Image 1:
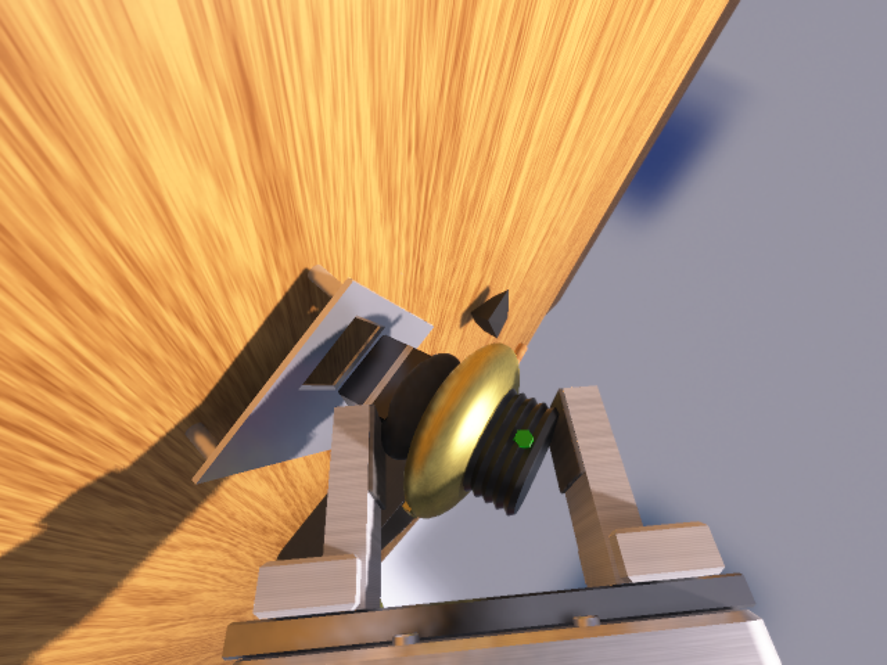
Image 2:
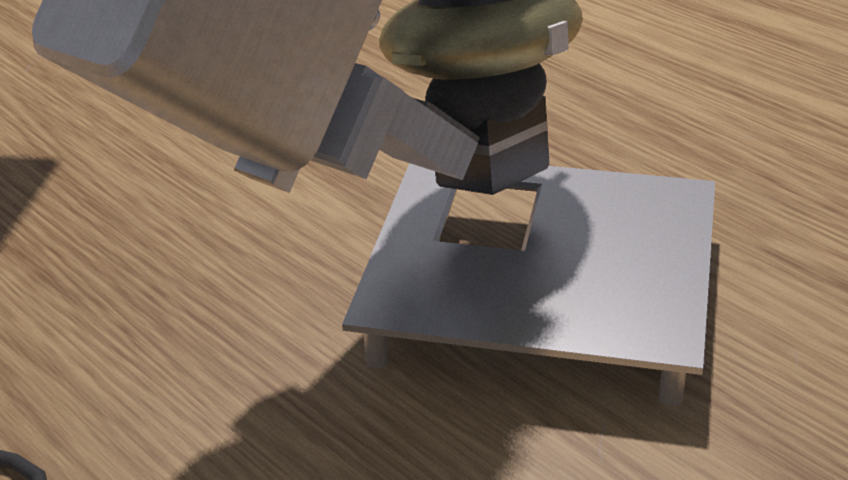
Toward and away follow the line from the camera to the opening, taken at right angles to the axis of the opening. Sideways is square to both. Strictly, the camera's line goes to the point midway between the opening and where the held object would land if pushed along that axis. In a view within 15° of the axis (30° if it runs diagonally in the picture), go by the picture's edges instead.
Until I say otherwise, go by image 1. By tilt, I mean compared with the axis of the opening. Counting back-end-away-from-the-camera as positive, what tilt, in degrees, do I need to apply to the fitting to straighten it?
11 degrees
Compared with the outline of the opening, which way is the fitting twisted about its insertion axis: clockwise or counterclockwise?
It's twisted clockwise.
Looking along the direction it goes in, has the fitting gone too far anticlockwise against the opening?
No
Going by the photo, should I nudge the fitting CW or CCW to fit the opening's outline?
Nudge it 26° CCW.
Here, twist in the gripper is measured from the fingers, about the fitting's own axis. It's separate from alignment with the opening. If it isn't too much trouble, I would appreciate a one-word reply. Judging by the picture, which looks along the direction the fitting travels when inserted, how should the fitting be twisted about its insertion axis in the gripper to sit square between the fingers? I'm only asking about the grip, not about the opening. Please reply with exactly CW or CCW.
CW
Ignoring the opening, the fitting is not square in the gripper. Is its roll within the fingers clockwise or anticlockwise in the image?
Anticlockwise
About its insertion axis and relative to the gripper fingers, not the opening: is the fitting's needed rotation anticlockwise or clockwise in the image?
clockwise
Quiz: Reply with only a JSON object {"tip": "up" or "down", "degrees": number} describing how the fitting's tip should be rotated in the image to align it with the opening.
{"tip": "up", "degrees": 13}
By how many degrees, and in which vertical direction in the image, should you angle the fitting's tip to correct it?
13° up
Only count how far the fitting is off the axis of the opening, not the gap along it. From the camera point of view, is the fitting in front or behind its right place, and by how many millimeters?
Behind, 1 mm
